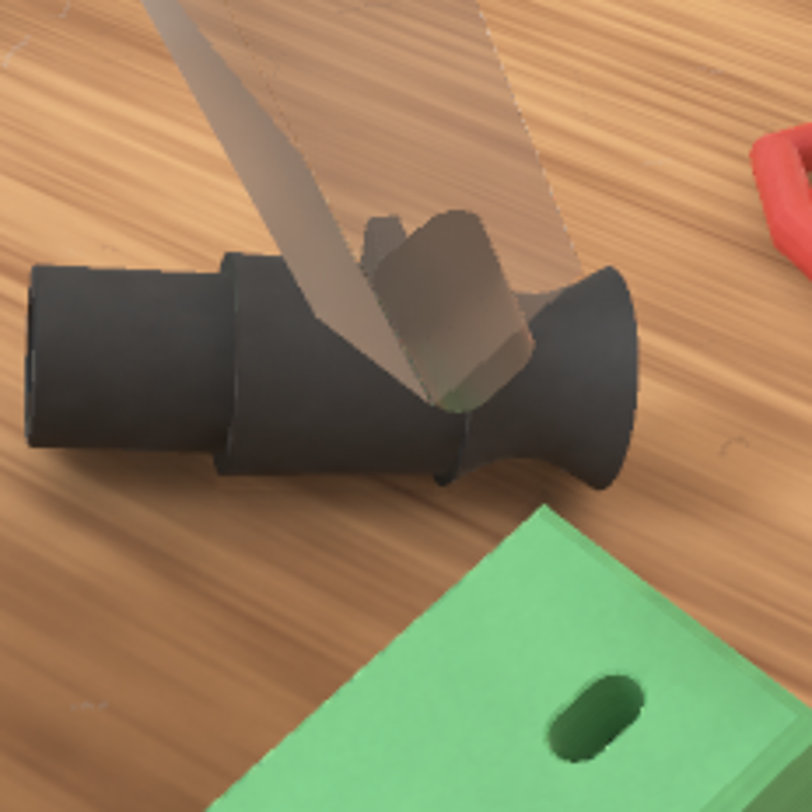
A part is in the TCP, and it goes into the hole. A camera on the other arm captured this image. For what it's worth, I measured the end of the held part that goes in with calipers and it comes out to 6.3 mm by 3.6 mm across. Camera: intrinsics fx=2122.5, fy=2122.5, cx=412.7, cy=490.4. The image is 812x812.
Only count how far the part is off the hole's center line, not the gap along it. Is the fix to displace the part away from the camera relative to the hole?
No
